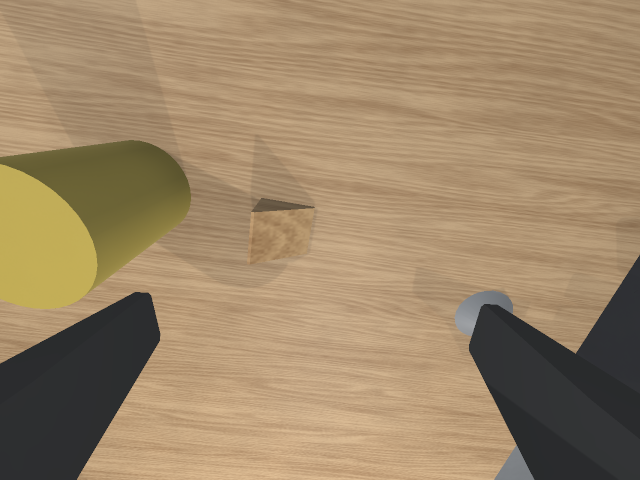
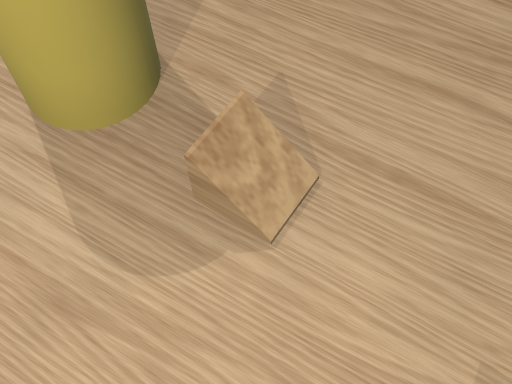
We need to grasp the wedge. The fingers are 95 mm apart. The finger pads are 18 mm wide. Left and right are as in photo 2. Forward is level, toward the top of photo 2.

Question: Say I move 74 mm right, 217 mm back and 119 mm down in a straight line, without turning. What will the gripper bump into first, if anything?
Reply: Nothing
